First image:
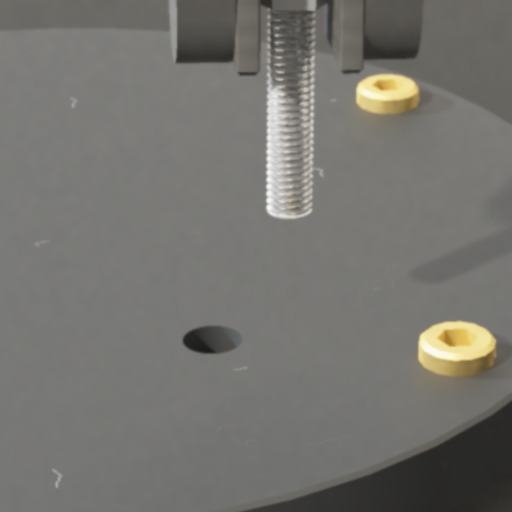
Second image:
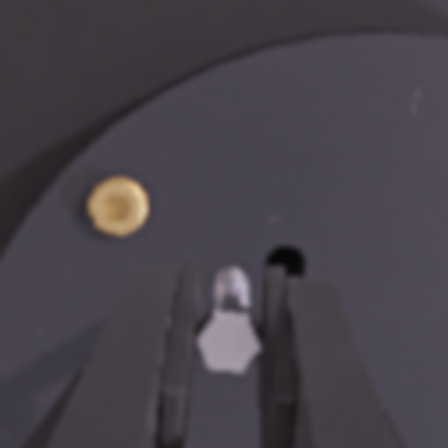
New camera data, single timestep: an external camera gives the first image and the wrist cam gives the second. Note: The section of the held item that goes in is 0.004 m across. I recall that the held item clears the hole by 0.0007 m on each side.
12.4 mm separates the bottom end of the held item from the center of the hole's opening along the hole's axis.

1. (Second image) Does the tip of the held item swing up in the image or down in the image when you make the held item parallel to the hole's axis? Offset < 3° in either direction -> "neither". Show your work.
Tip at (231, 283)
20 mm back along its center line: (228, 335)
If it were straight, that would be at (233, 330)
The difference has a component of 5.5 px down in the image
At about 9.42 px/mm, that's 5.5 / 9.42 = 0.6 mm
Its rear end leans asin(0.6 / 20) = 2° that way, so its tip points up in the image
=> neither
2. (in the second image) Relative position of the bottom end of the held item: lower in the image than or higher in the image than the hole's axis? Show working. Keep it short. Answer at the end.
Tip at (231, 283), hole at (285, 265)
Gap along the axis ≈ 12.4 mm
Pushed straight in, it lands at (229, 260)
Its miss has a component of 5.7 px up in the image
Scale that way ≈ 7.73 px/mm
Offset = 5.7 / 7.73 = 0.7 mm
=> Higher
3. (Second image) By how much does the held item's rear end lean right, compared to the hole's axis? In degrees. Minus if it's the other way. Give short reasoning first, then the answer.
Tip at (231, 283)
20 mm back along its center line: (228, 335)
If it were straight, that would be at (233, 330)
The difference has a component of 4.6 px left
At about 9.82 px/mm, that's 4.6 / 9.82 = 0.5 mm
Its rear end leans asin(0.5 / 20) = 1° that way, so its tip points right
=> -1
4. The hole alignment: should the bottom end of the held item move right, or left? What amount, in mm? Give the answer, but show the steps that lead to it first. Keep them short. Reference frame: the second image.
Tip at (231, 283), hole at (285, 265)
Gap along the axis ≈ 12.4 mm
Pushed straight in, it lands at (229, 260)
Its miss has a component of 55.6 px left
Scale that way ≈ 7.94 px/mm
Offset = 55.6 / 7.94 = 7.0 mm
=> Right, 7.0 mm
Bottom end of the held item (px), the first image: (289, 211)
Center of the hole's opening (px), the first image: (212, 339)
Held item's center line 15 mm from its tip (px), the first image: (291, 49)
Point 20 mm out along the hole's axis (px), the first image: (207, 134)
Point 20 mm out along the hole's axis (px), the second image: (294, 304)
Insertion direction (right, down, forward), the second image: [-0.10, -0.25, 0.96]
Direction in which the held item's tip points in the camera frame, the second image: [-0.07, -0.28, 0.96]
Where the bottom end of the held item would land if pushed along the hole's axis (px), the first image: (290, 335)
